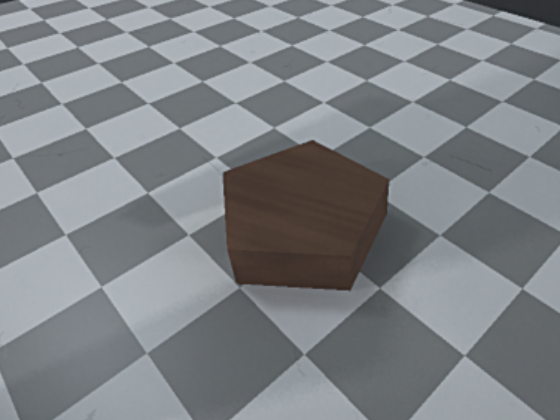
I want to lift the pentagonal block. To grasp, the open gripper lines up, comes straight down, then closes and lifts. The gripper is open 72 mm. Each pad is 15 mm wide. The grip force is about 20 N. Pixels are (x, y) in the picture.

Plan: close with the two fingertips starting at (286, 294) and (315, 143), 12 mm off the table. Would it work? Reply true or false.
true
